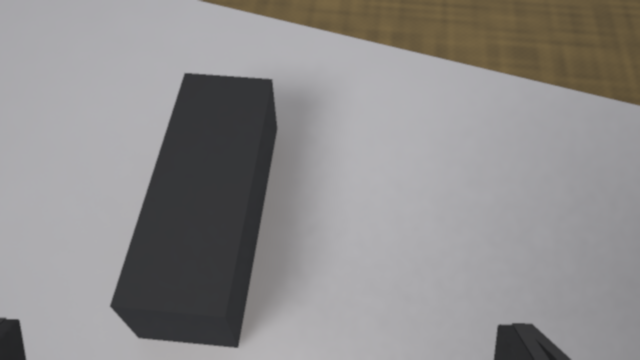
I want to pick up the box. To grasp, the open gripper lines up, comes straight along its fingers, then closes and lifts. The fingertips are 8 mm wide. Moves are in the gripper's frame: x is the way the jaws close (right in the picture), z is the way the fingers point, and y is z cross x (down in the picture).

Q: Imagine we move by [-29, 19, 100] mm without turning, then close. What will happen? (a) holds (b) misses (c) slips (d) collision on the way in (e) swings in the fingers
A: a

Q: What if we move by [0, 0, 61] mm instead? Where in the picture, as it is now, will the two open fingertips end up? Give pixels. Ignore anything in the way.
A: [145, 210] and [426, 213]

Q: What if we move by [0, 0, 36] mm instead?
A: [110, 249] and [446, 252]

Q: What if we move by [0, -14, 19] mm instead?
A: [68, 218] and [470, 222]

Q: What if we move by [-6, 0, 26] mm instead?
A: [65, 268] and [428, 271]

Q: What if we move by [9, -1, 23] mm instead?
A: [131, 272] and [506, 276]
